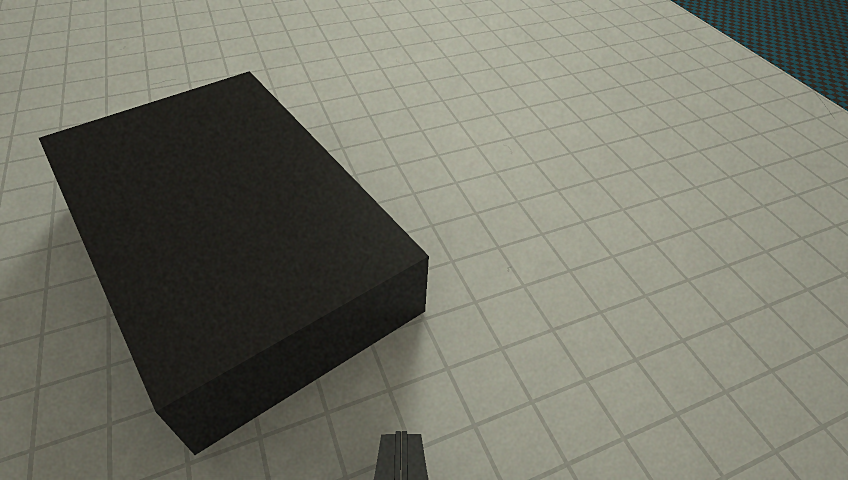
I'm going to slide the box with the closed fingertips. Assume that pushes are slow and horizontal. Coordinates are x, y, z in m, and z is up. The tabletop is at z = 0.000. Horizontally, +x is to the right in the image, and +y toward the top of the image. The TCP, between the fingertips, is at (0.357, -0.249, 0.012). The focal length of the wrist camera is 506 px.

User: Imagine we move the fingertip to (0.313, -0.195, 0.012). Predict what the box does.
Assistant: It slides along with almost no turn.

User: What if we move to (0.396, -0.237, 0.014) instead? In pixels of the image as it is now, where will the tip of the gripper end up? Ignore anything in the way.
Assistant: (547, 405)

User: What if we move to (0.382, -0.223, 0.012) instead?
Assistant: (489, 362)

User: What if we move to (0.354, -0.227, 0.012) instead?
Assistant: (395, 372)

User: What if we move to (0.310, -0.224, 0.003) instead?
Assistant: (247, 372)

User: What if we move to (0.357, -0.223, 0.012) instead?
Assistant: (403, 360)
